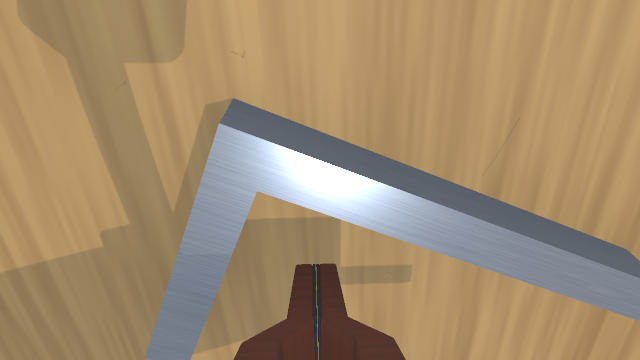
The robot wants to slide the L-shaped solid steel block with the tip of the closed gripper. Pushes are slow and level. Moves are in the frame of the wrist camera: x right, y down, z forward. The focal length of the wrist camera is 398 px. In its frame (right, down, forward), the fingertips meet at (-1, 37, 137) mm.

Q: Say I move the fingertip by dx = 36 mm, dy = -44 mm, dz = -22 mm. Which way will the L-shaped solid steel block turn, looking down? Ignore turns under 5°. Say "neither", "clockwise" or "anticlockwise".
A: neither
